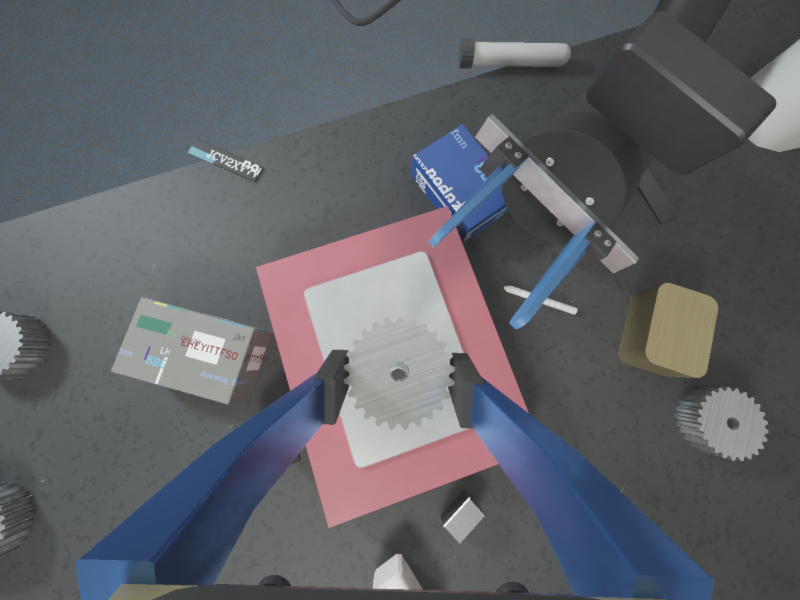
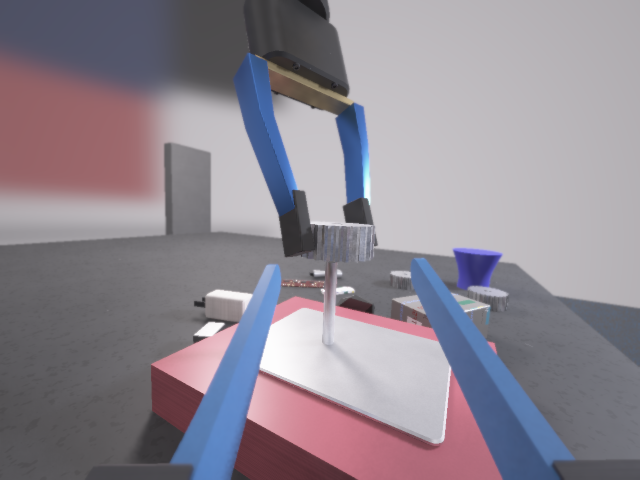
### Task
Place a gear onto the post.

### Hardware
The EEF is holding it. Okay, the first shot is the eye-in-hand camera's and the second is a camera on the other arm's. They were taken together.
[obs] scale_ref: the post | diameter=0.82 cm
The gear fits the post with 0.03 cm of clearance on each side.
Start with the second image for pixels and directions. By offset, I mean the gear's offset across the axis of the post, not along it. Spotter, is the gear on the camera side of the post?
Yes
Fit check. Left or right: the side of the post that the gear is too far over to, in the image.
Right
